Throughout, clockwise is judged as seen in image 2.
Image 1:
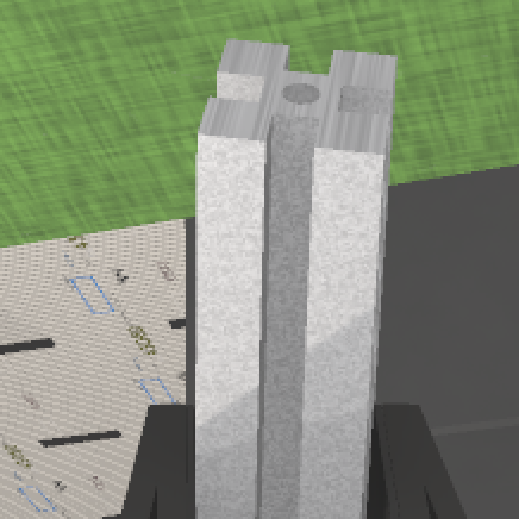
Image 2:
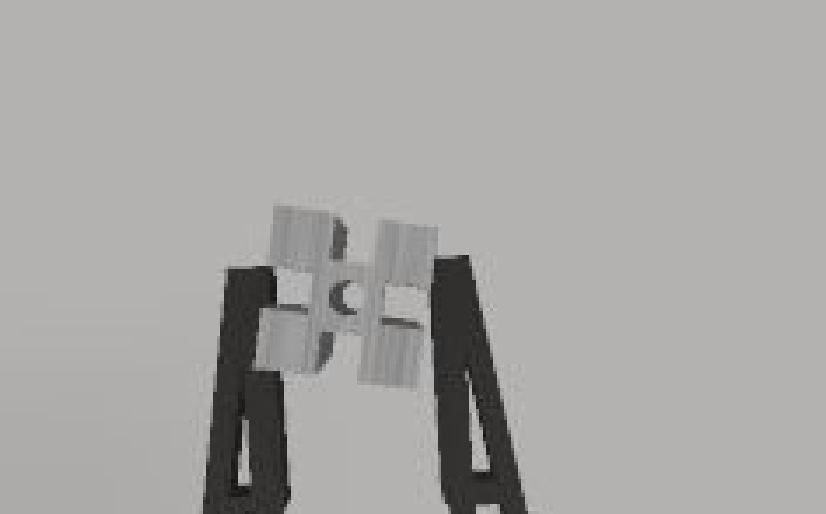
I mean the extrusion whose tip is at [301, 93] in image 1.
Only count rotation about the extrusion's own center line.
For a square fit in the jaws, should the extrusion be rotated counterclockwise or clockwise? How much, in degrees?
counterclockwise, 11°

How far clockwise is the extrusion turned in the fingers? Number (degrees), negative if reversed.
11
